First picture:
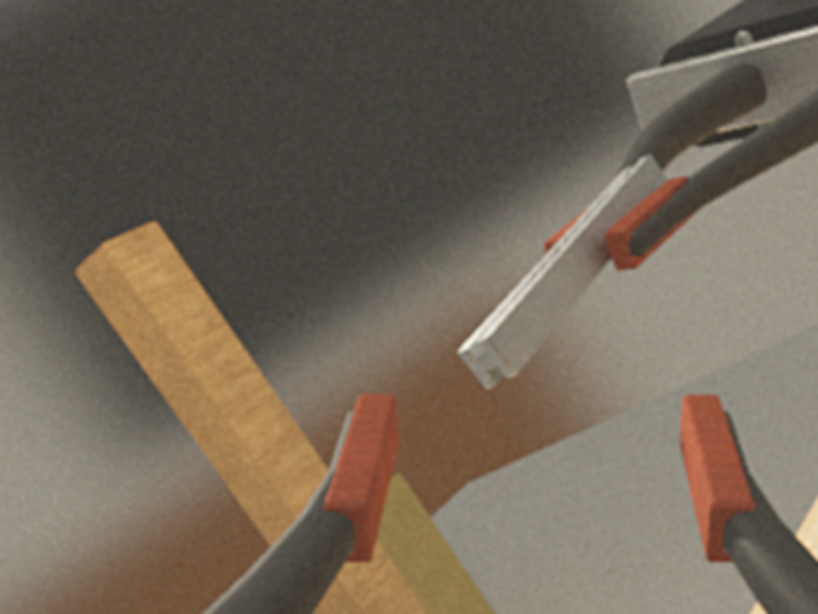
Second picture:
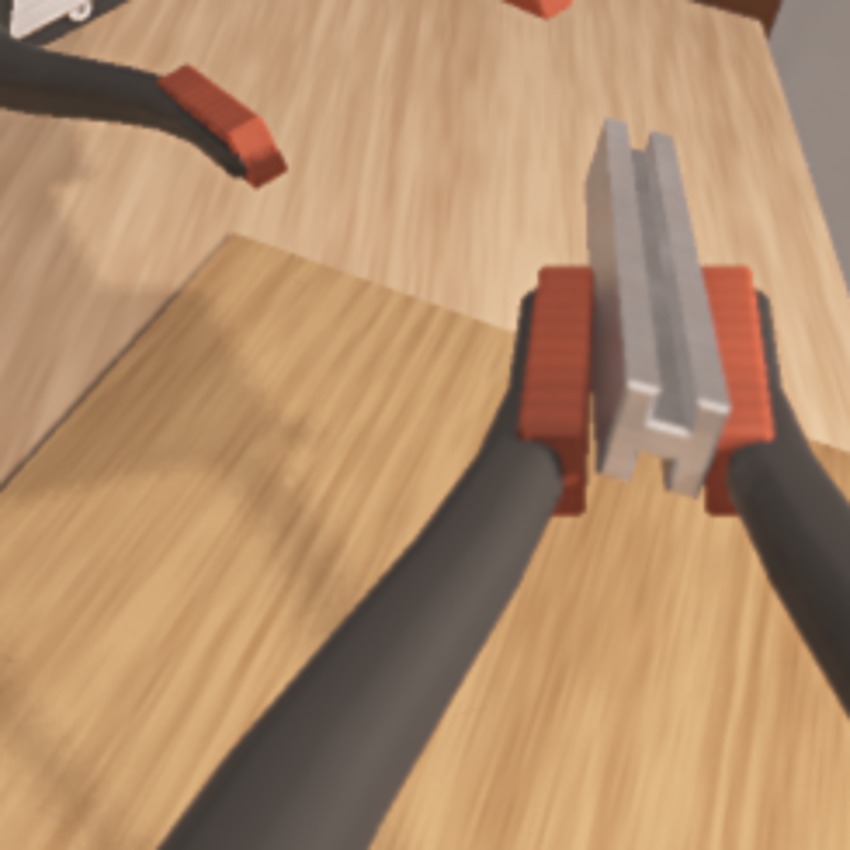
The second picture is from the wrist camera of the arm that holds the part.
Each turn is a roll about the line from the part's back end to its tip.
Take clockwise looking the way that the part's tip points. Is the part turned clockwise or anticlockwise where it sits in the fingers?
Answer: clockwise
